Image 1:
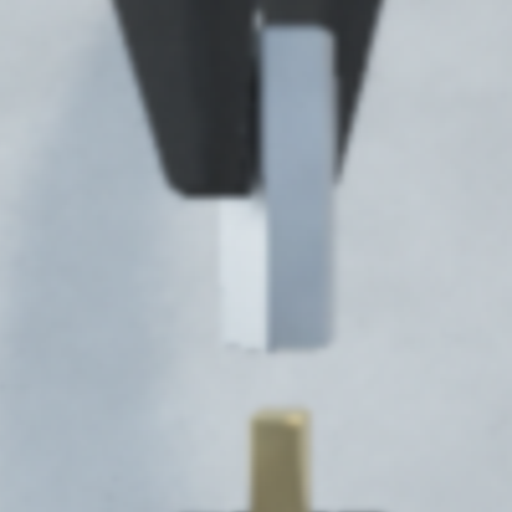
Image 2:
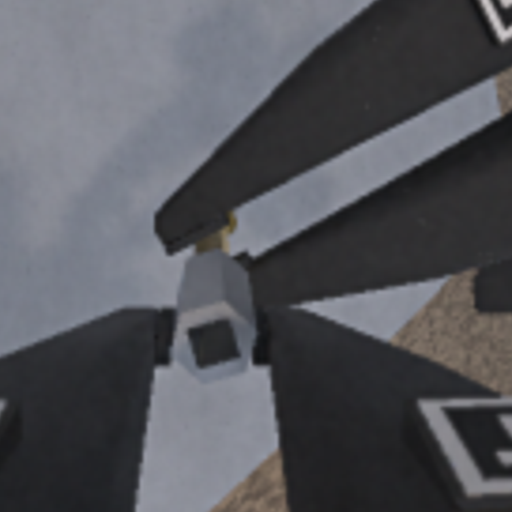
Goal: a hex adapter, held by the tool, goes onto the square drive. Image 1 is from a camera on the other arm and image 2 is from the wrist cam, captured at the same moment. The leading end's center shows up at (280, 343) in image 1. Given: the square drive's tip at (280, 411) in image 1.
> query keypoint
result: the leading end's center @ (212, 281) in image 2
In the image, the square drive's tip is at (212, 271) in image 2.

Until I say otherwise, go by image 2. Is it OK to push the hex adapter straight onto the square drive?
Yes. It's lined up and straight, so slide it straight on.
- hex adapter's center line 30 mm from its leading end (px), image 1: (276, 76)
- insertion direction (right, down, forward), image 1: [0.01, 0.97, 0.24]
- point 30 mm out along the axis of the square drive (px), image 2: (213, 318)
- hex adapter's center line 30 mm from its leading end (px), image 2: (213, 333)
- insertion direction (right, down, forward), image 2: [0.03, -0.22, 0.97]
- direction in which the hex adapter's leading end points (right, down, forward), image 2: [0.03, -0.22, 0.97]
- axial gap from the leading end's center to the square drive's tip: 7.8 mm
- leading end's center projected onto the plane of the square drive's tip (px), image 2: (212, 271)
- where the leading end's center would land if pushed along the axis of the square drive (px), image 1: (280, 411)

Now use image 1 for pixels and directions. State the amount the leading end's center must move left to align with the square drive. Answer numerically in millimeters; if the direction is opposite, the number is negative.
0.1
